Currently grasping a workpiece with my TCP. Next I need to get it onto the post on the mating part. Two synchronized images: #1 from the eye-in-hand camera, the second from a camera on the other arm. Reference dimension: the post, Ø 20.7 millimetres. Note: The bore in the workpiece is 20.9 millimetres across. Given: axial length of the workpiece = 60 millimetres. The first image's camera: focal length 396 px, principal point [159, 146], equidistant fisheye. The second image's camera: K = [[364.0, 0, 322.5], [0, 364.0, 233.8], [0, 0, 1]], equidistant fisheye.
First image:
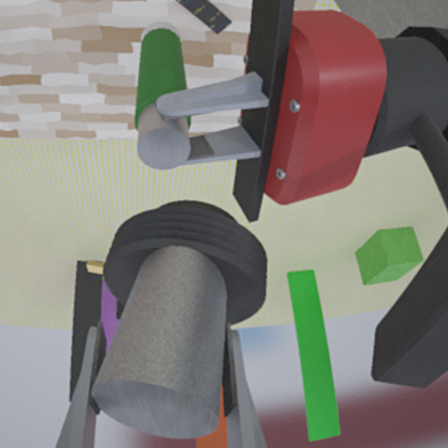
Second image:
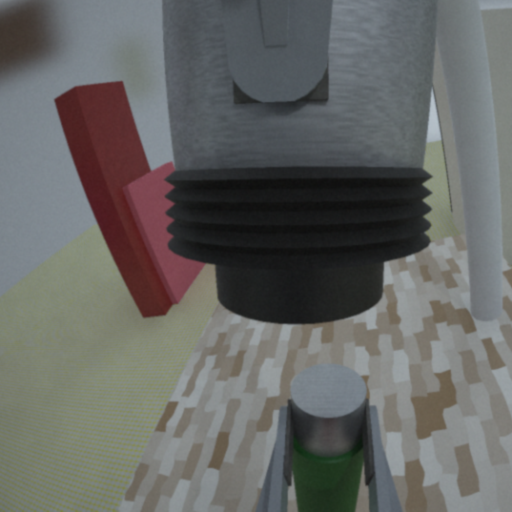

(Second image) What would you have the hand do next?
Tilt the workpiece's rear end 12.1° to the near side, pivoting on its leading end. Shift the workpiece 6.2 mm right and 9.2 mm to the far side. Then slide it straight on.
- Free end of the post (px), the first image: [163, 149]
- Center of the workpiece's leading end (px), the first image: [194, 233]
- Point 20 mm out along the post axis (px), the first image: [164, 185]
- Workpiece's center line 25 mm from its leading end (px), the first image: [181, 299]
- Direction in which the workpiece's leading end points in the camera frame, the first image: [0.20, -0.60, 0.77]
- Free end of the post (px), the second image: [328, 388]
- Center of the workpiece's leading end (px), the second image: [300, 290]
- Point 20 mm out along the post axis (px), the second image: [329, 332]
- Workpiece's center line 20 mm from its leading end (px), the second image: [298, 186]
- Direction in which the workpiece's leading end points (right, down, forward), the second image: [0.00, 0.98, 0.18]
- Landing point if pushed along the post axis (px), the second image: [305, 414]
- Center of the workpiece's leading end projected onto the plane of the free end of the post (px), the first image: [187, 161]

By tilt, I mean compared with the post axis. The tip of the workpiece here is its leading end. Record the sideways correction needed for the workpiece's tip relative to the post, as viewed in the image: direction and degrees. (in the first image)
Left, 12.1°

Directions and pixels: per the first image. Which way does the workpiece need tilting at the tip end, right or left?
Left

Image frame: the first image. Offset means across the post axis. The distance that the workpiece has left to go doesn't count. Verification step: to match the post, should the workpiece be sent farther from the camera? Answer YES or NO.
NO
